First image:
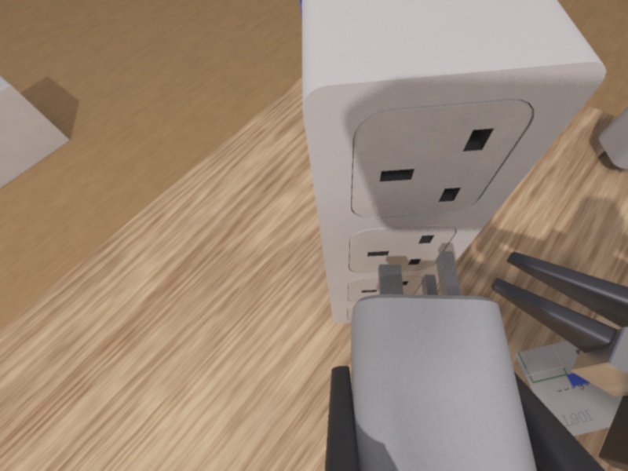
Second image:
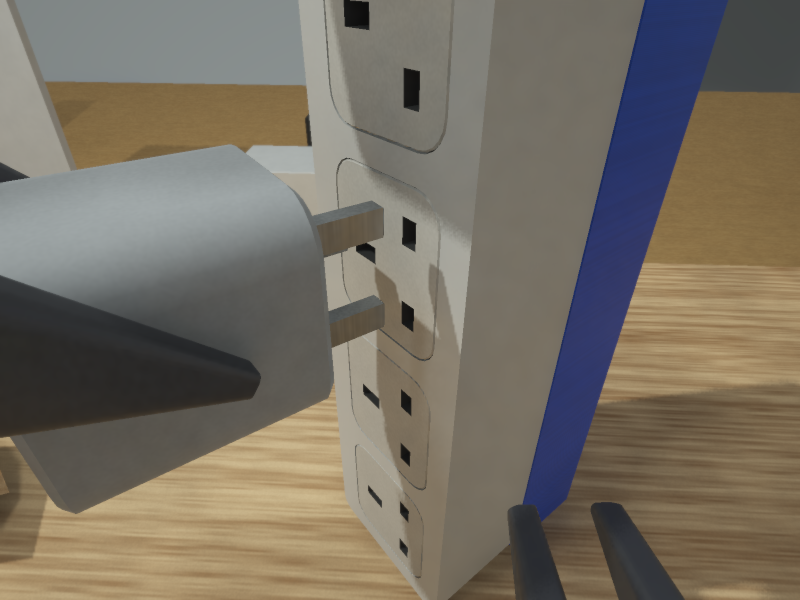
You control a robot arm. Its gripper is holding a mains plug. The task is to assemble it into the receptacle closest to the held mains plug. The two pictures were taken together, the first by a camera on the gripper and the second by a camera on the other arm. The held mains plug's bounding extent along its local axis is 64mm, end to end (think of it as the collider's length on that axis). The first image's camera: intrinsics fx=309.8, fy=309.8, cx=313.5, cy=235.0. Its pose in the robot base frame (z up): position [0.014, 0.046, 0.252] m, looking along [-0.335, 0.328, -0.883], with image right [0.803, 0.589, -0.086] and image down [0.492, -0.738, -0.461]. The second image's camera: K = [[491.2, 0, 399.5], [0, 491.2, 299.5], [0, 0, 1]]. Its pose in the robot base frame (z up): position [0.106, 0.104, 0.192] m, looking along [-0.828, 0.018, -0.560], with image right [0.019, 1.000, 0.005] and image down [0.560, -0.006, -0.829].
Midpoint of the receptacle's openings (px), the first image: (396, 252)
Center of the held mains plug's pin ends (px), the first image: (409, 265)
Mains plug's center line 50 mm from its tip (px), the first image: (425, 420)
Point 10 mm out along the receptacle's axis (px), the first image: (400, 275)
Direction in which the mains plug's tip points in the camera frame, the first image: [0.04, -0.89, 0.46]
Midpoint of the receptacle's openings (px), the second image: (383, 261)
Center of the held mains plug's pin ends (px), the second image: (356, 248)
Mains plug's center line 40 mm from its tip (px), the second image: (166, 307)
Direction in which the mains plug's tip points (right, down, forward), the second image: [0.82, -0.32, 0.47]
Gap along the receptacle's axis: 9 mm
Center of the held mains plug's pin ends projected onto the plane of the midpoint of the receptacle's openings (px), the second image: (389, 237)
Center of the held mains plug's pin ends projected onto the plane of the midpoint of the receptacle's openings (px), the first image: (405, 244)
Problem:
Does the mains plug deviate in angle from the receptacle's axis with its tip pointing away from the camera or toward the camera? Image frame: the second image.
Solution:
Toward
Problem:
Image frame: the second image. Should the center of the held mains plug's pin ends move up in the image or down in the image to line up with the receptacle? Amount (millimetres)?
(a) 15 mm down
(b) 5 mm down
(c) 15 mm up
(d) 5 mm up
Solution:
b
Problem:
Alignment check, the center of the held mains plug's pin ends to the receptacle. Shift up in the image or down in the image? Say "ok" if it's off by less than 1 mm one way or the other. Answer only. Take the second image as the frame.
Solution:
Down
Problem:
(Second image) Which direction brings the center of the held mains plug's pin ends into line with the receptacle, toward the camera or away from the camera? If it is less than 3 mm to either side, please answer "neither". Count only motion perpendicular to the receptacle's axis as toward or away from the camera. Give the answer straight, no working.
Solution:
Away
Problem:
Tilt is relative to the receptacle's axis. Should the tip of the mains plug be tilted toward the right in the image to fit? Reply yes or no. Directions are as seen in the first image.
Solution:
no
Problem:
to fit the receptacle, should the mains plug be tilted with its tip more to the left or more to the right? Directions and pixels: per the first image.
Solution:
left
